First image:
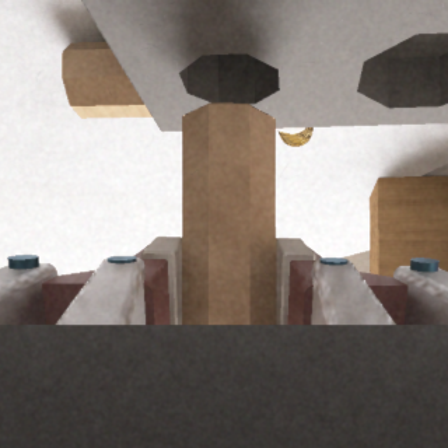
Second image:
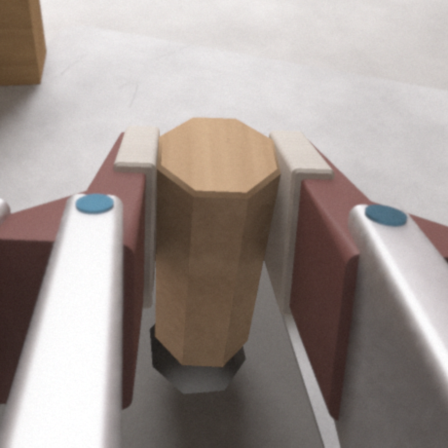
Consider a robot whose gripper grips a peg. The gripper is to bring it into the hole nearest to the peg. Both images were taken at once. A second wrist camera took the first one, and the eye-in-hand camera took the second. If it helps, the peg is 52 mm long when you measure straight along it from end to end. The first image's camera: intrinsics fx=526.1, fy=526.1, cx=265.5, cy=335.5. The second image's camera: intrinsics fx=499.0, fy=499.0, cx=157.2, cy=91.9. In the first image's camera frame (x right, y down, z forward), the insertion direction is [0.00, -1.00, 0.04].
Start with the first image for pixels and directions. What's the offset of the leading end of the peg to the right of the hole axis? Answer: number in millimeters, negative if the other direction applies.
-0.4

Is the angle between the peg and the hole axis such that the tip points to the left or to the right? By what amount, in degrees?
0 degrees
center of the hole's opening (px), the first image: (230, 81)
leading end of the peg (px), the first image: (229, 123)
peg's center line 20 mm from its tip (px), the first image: (229, 209)
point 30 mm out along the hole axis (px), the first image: (231, 210)
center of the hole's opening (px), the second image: (196, 343)
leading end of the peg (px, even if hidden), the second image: (200, 322)
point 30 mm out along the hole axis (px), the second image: (204, 265)
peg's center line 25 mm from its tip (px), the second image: (207, 252)
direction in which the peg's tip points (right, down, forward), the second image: [-0.01, 0.83, 0.56]
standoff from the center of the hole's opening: 9.9 mm
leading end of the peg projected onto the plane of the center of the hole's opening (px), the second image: (198, 345)
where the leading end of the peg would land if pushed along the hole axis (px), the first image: (229, 80)
